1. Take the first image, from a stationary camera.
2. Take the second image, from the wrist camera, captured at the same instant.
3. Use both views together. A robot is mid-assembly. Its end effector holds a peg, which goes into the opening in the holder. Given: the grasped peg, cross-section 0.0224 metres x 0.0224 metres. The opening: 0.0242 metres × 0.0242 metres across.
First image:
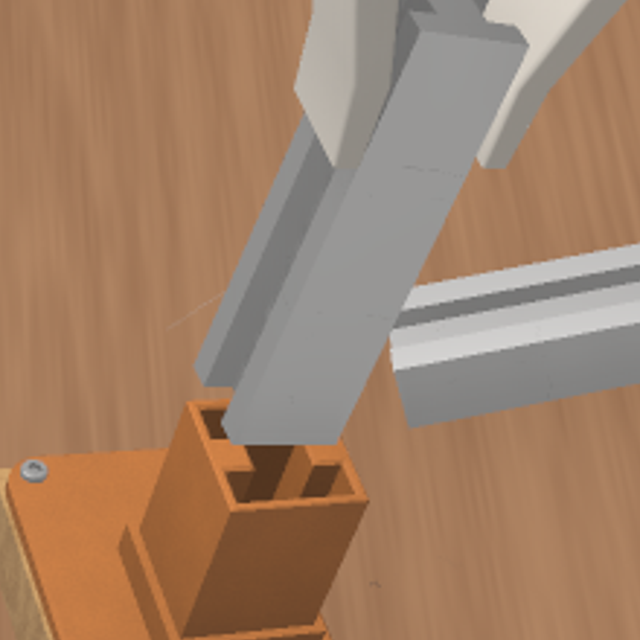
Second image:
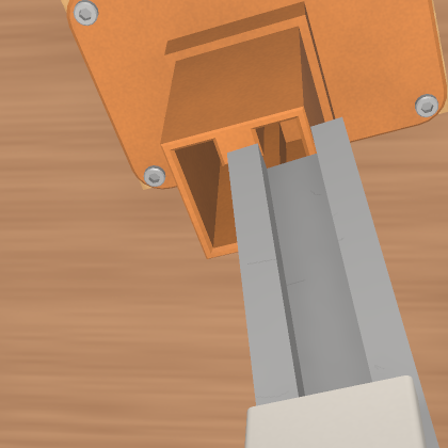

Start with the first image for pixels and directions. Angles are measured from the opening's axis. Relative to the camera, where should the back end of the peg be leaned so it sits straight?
Toward the camera
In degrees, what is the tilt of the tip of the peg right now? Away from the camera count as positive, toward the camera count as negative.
-7°
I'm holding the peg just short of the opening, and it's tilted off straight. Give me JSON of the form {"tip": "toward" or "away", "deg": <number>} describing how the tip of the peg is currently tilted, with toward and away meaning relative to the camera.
{"tip": "toward", "deg": 7}
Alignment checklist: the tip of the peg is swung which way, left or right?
left
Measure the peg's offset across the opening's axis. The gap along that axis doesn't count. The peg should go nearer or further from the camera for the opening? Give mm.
Nearer, 8 mm.
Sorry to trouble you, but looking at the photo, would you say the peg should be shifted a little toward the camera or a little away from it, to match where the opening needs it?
toward
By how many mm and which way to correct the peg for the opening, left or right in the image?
6 mm right
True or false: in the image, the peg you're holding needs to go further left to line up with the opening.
False
